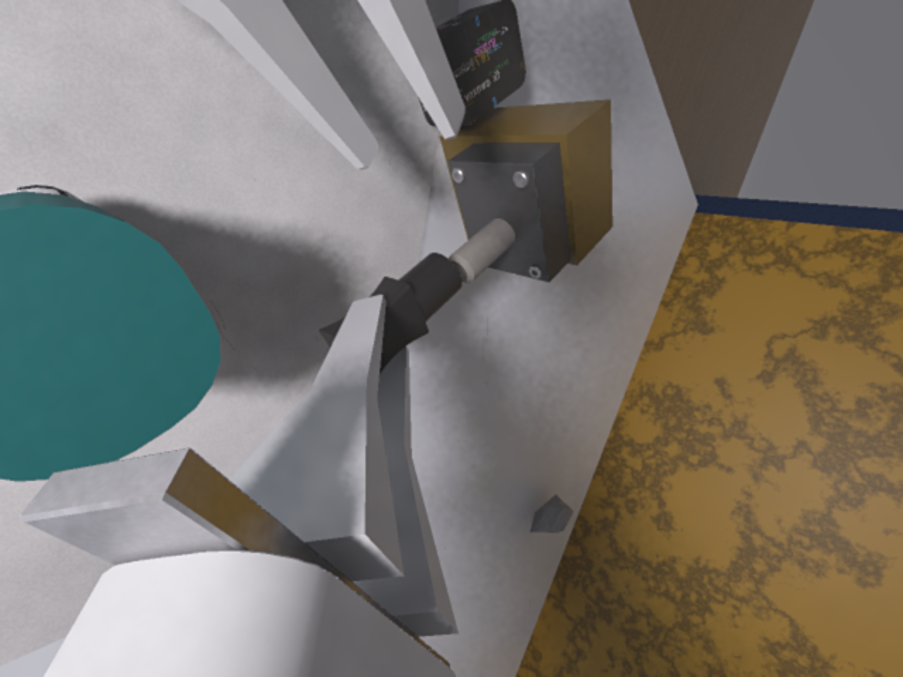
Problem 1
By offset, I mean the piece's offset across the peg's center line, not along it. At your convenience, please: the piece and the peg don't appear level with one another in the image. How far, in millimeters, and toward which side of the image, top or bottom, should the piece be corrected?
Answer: Toward the bottom, 3.3 mm

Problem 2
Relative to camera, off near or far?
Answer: Near

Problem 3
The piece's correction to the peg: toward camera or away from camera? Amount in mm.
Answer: Away from camera, 3.6 mm.

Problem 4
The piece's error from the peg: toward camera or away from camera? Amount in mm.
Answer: Toward camera, 3.6 mm.
